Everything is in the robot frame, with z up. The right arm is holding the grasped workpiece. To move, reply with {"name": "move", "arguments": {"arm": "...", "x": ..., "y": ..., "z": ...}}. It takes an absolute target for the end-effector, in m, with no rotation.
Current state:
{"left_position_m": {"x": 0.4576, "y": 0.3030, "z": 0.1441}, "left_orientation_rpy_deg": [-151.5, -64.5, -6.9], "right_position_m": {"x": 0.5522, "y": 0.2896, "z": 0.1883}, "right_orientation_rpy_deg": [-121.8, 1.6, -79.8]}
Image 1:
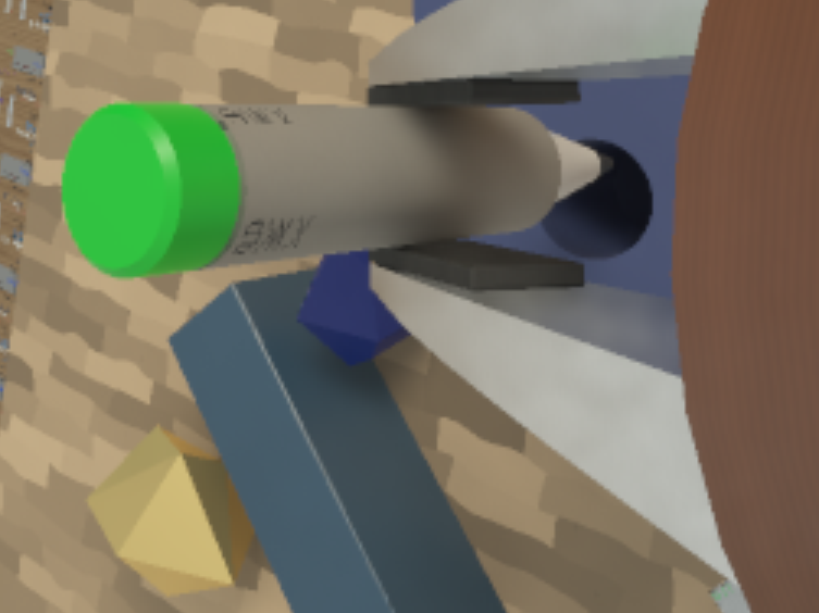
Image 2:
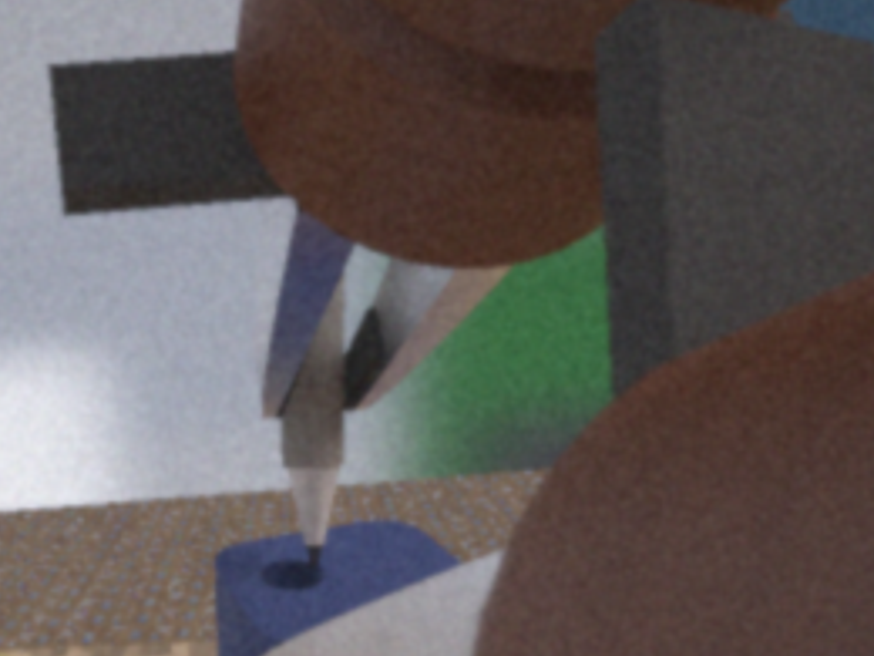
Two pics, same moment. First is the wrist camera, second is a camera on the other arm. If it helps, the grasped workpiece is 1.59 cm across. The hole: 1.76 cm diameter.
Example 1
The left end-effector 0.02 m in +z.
{"name": "move", "arguments": {"arm": "left", "x": 0.4576, "y": 0.3030, "z": 0.1641}}
